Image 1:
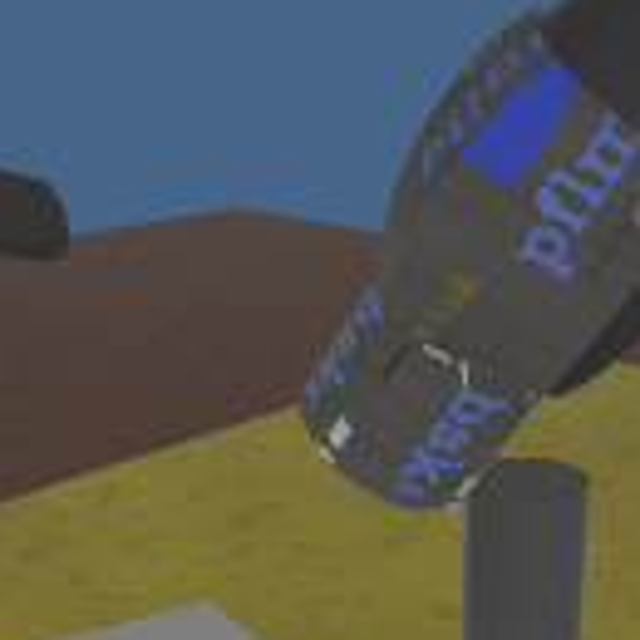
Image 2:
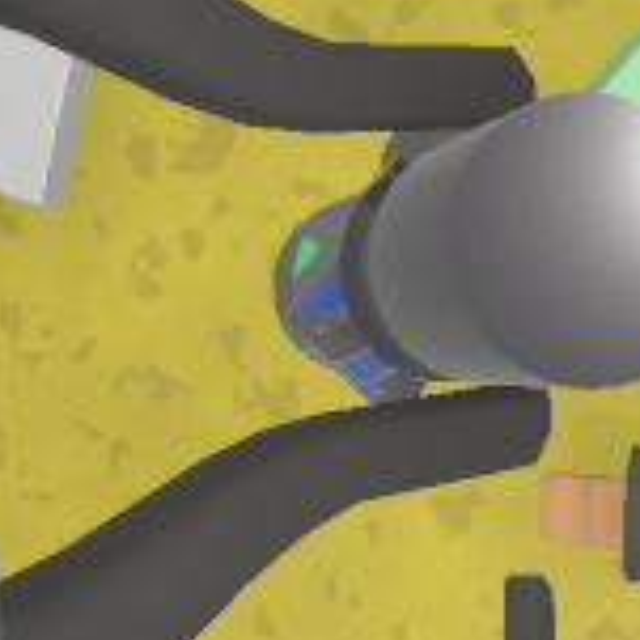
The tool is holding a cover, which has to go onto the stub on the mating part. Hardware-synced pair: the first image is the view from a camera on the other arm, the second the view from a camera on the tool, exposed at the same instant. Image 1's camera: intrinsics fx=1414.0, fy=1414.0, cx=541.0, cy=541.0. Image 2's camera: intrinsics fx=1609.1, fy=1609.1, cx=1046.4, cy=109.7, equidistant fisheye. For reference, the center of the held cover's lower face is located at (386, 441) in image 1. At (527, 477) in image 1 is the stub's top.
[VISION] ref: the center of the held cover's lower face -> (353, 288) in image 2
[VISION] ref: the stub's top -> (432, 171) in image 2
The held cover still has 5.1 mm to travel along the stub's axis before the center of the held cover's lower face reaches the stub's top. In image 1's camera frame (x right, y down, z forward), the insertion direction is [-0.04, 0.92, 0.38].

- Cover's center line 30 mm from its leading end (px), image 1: (561, 193)
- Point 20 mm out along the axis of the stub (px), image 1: (535, 277)
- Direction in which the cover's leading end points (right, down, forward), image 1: [-0.54, 0.65, 0.54]
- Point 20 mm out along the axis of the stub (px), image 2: (365, 171)
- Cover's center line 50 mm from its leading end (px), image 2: (476, 263)
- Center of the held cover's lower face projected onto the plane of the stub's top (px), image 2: (370, 285)
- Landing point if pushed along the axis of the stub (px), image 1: (386, 492)

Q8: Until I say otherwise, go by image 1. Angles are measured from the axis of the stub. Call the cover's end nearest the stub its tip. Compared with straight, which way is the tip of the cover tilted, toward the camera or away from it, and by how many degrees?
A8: Away from the camera, 18°

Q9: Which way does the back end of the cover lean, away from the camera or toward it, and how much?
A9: Toward the camera, 18 degrees.

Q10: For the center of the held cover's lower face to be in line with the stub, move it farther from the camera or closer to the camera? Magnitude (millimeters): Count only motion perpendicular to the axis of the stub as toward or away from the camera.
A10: Farther, 4.9 mm

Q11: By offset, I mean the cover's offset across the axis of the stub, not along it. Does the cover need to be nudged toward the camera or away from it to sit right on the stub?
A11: Away from it

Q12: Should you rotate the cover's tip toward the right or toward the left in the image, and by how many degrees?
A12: Toward the right, 30°

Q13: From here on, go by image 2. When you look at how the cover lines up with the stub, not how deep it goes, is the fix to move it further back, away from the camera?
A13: No

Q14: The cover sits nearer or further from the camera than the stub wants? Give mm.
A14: Further, 8.7 mm.
